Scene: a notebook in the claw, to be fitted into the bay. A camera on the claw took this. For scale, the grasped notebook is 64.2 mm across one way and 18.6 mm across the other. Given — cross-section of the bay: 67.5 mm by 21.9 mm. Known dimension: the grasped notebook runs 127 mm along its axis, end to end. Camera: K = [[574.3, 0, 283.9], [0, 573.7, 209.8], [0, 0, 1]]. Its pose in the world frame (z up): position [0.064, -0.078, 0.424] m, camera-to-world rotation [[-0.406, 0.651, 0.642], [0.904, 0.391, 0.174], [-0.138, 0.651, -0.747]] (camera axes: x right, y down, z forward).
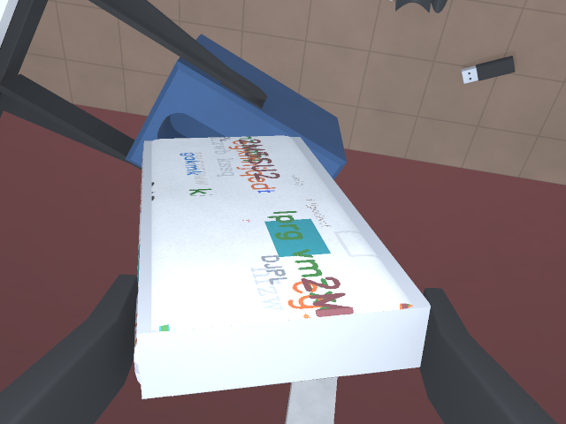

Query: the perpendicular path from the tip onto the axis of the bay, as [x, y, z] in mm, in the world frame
[14.9, 2.7, 4.4]

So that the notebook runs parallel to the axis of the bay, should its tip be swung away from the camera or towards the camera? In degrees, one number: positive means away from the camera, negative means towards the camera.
-6

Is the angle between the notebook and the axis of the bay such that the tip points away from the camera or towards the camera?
away

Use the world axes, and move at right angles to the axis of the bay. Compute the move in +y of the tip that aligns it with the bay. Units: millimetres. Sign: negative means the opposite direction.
2.7

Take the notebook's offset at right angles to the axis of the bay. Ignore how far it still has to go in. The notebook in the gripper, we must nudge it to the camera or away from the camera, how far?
Away from the camera, 15.8 mm.

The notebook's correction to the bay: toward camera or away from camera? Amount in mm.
Away from camera, 15.8 mm.

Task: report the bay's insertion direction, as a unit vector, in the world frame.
[0.28, 0.00, -0.96]

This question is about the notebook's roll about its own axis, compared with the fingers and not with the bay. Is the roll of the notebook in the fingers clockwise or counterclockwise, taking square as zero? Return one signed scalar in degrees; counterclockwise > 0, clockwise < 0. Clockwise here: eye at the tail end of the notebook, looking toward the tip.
0

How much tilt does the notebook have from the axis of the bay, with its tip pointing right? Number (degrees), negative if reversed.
-12

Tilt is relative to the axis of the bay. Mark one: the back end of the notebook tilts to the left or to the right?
right

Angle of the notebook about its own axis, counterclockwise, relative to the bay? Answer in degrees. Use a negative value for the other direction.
29

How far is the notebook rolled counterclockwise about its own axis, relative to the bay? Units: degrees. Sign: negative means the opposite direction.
29

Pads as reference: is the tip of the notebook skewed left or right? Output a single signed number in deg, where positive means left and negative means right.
13
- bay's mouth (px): (224, 160)
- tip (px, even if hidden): (223, 158)
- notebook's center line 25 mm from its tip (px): (230, 180)
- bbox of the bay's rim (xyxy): [157, 113, 288, 204]
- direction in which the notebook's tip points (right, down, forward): [-0.21, -0.41, 0.89]
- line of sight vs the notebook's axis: 20°
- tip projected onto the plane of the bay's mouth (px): (231, 130)
